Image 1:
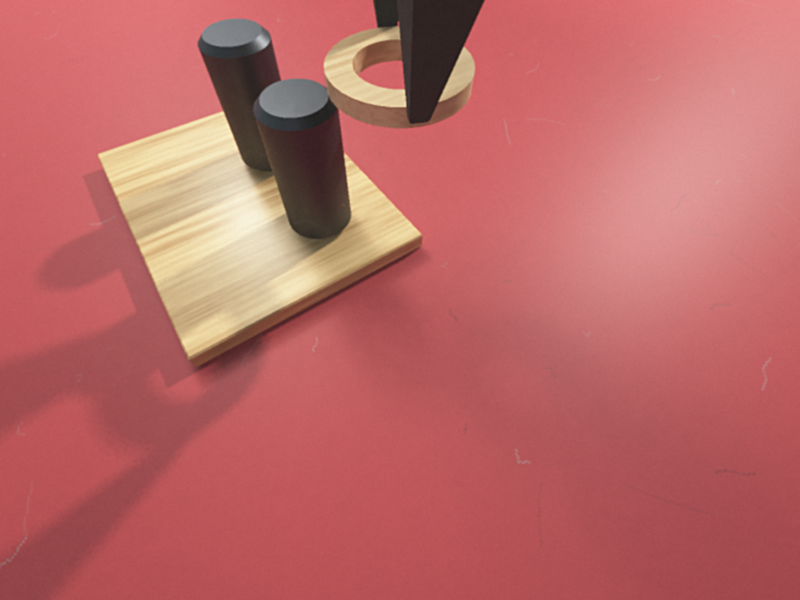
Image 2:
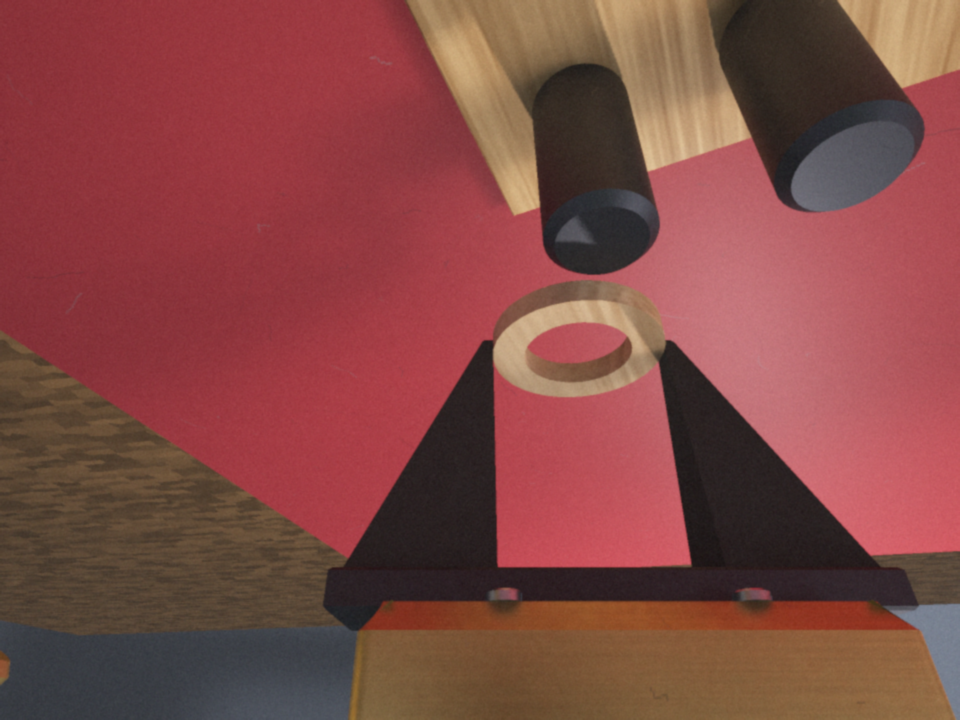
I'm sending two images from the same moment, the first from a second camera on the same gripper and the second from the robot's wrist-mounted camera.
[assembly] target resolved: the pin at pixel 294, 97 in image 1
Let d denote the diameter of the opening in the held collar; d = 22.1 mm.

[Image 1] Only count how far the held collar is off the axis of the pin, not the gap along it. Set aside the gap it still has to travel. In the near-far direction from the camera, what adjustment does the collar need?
Move it nearer the camera.

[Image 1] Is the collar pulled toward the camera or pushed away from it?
pushed

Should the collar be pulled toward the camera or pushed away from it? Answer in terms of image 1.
pulled

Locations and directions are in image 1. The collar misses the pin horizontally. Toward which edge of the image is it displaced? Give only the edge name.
right

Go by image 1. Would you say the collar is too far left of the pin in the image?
No
